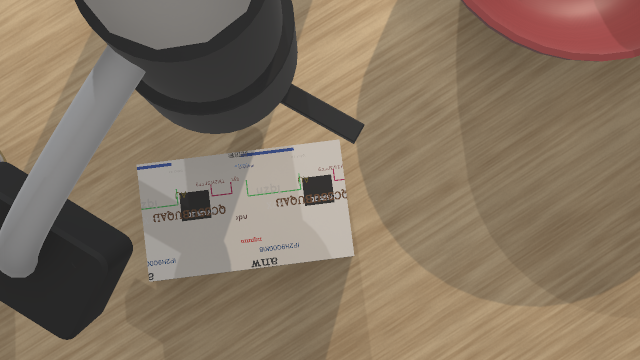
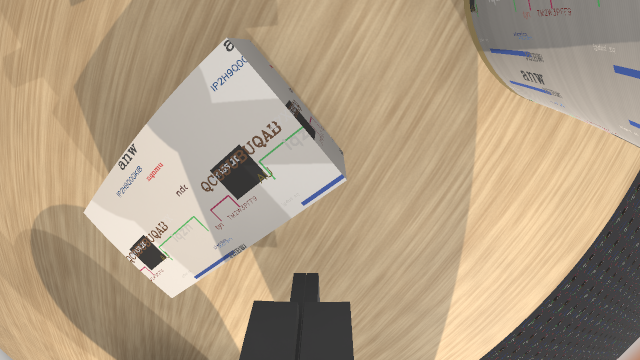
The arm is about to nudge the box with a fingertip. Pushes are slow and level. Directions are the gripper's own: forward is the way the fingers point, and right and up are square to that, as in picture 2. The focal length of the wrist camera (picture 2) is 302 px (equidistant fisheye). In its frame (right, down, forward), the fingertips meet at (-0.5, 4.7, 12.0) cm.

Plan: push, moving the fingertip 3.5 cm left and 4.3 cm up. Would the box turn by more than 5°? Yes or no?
No
